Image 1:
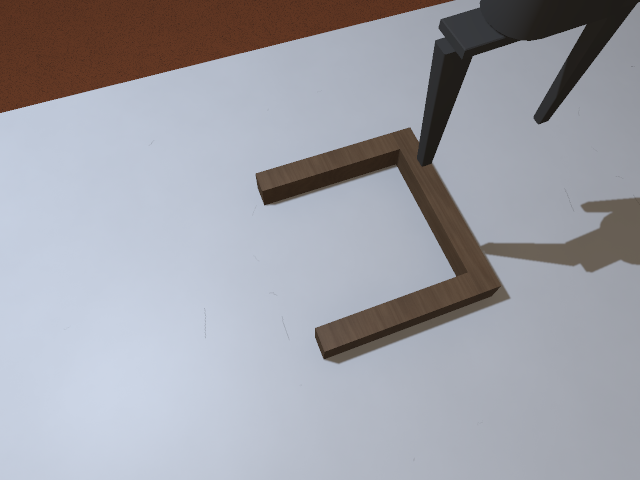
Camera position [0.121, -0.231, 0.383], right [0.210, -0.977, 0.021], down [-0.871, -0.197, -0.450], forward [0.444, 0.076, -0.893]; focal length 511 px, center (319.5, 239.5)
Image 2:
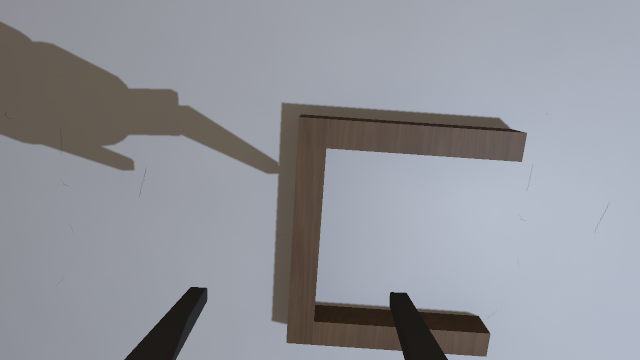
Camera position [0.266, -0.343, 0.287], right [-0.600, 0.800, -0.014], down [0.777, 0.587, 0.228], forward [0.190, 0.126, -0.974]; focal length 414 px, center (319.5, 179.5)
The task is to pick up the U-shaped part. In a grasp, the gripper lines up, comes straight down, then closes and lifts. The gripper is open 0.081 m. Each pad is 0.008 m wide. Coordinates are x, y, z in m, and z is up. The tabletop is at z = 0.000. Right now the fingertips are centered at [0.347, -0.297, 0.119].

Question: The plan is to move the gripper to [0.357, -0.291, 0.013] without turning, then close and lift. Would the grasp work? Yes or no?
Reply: Yes
